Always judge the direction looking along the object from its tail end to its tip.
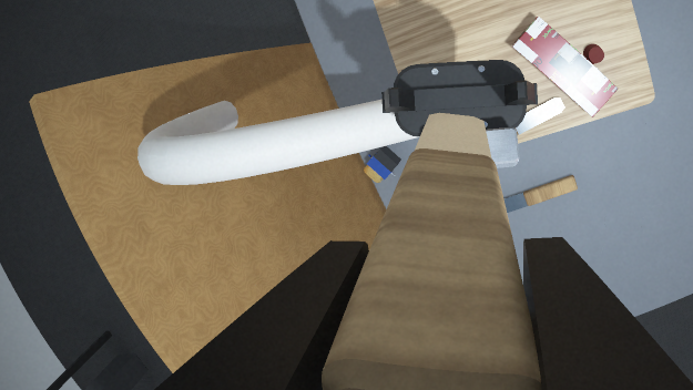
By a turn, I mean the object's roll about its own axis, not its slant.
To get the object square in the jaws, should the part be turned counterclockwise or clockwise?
Counterclockwise
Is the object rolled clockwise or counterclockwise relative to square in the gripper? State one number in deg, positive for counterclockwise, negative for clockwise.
-10
